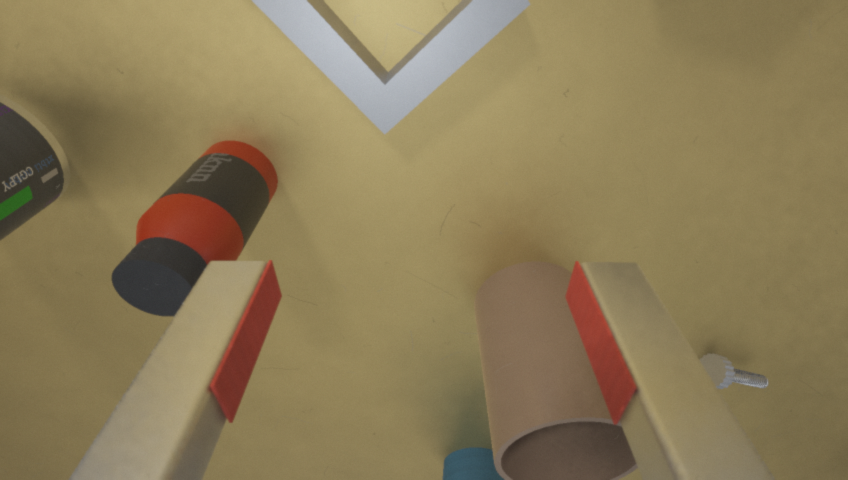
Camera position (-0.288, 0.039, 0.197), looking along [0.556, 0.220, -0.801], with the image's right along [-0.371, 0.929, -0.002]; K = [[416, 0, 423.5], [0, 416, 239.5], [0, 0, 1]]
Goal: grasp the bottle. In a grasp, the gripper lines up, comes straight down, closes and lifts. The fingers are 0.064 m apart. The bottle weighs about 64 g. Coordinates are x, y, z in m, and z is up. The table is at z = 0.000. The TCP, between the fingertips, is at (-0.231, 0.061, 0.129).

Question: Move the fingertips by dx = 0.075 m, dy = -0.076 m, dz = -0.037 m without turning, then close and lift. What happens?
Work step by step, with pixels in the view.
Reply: Open fingertips: (51, 296) and (234, 296)
Their height above the table: 0.092 m
Way in: clear.
Between the pads: nothing. They close 0.005 m short of it.
Answer: The fingers miss it, and close on air.
